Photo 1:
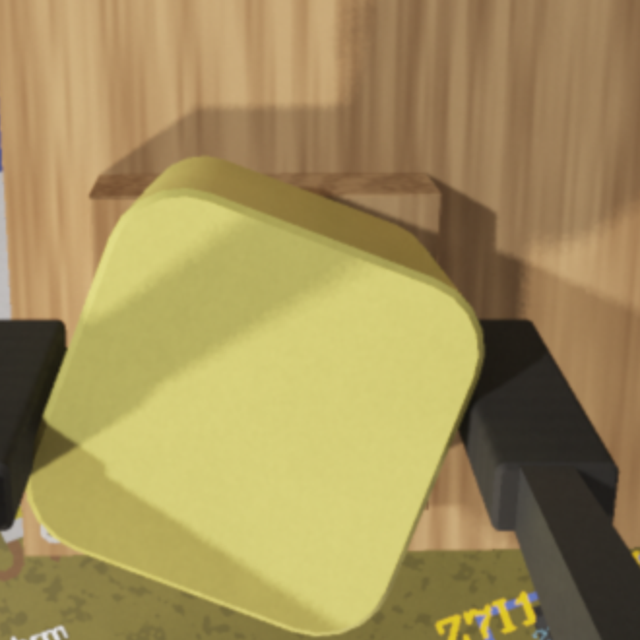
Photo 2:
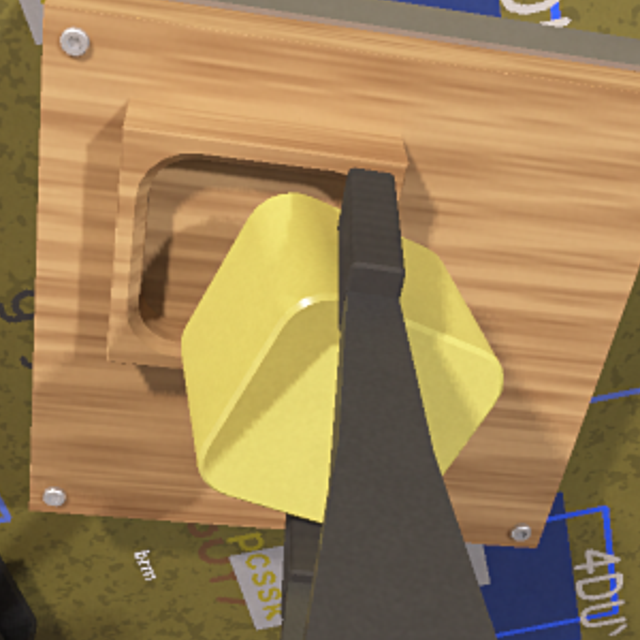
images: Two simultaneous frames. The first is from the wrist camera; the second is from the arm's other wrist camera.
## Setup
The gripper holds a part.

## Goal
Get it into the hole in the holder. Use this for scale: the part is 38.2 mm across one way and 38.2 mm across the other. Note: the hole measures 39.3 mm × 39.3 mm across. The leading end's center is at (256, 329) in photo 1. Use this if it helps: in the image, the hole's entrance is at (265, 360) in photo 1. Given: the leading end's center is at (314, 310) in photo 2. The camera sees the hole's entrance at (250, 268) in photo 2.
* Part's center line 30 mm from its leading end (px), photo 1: (252, 409)
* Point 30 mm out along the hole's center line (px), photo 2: (249, 365)
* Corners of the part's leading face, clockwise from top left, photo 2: (272, 182), (455, 263), (350, 420), (170, 358)
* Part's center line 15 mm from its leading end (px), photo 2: (330, 359)
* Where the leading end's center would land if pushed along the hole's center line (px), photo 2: (310, 267)
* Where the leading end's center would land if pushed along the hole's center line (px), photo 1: (254, 289)
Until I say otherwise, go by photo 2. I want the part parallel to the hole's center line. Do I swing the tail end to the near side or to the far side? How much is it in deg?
Far side, 1°
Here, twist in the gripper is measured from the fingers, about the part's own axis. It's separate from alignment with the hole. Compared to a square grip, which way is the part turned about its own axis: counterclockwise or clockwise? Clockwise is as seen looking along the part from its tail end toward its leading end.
Clockwise
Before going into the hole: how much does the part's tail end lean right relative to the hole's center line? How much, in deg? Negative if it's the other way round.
8
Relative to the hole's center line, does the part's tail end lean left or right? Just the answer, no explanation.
Right
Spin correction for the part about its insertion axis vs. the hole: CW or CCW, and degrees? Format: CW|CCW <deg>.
CCW 21
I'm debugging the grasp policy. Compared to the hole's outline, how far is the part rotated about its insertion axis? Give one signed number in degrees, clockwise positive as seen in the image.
21°
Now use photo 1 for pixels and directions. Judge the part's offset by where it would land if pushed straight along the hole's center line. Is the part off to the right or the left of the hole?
It's off to the left.
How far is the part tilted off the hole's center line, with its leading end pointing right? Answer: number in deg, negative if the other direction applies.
2
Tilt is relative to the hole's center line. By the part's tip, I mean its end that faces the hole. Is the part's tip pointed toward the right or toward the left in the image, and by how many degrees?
Toward the right, 2°
